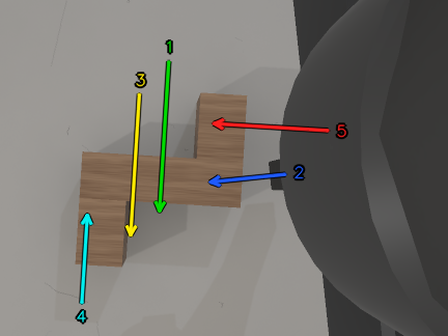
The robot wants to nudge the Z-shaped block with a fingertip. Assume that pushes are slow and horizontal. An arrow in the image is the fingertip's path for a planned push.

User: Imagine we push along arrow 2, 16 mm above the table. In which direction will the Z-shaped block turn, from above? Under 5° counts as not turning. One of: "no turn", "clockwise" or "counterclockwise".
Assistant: no turn
